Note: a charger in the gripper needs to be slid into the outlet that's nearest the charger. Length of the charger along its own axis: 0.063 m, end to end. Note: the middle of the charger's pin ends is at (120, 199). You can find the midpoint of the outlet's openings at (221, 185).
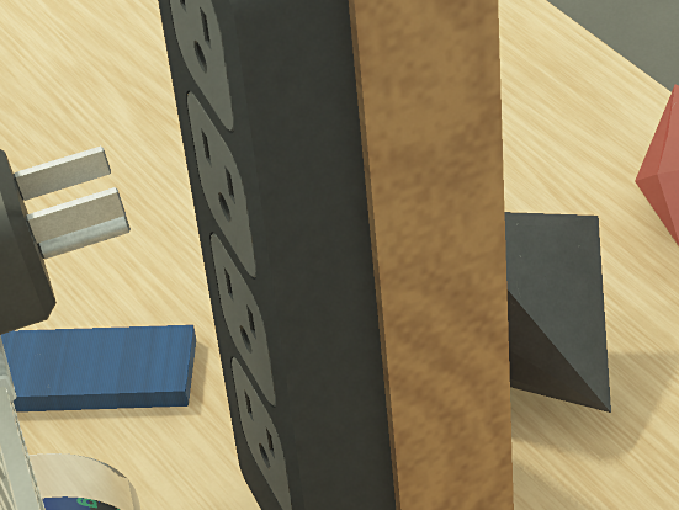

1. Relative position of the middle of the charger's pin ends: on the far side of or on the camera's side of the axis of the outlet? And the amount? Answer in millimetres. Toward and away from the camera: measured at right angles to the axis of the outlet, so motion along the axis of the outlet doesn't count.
3.4 mm to the camera's side
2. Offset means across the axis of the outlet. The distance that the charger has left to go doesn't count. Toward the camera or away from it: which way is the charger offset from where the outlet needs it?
Toward
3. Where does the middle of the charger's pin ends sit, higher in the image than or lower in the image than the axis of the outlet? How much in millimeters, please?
3.8 mm higher
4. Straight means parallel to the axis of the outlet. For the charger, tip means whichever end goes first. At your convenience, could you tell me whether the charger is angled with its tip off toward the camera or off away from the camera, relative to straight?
Toward
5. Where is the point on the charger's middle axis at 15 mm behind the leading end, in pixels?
(44, 223)
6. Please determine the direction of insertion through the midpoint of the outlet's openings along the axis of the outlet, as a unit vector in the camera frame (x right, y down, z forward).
[0.88, -0.33, 0.35]
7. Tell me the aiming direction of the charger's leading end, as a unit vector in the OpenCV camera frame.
[0.93, -0.31, 0.22]
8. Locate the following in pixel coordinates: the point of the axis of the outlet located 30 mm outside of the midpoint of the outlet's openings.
(75, 235)
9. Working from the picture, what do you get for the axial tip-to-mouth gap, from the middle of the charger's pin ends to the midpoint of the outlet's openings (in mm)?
20.1
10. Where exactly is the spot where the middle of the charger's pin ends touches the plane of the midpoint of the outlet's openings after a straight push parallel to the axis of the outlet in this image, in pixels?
(218, 166)
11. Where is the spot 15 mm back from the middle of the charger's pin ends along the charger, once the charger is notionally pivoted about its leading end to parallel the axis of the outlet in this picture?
(45, 224)
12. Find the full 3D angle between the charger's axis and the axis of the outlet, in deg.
9
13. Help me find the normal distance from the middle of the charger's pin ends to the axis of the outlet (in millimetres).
5.1
